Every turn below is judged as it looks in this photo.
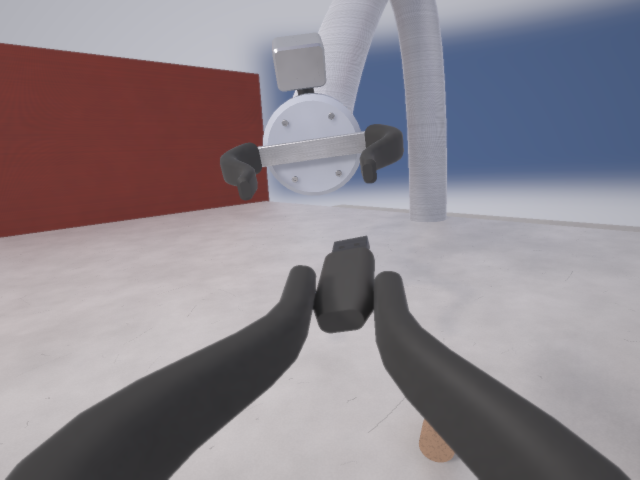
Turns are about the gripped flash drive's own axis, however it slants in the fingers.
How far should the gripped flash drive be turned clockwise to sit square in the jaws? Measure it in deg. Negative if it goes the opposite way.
17
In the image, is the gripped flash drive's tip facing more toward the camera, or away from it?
Away
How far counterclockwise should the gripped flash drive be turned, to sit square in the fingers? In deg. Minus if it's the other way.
-17
